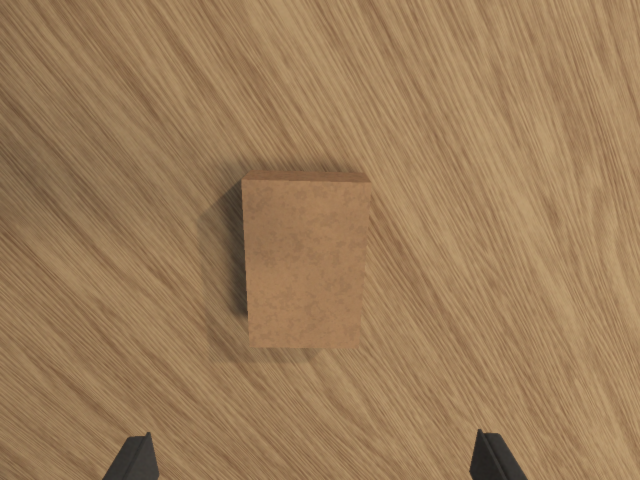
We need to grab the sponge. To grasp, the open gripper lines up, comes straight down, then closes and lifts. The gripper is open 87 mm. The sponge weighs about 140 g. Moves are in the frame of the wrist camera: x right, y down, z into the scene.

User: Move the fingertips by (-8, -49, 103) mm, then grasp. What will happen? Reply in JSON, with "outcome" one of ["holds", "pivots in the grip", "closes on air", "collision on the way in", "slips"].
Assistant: {"outcome": "holds"}

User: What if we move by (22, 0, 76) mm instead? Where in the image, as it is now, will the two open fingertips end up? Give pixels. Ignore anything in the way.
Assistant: (272, 361) and (452, 359)

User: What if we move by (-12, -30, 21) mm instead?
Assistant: (148, 324) and (411, 323)

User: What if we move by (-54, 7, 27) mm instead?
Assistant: (33, 429) and (285, 427)

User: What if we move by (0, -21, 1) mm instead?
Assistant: (157, 376) and (471, 374)

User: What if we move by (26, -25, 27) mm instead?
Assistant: (266, 335) and (516, 334)

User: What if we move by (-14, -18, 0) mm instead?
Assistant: (105, 388) and (423, 386)
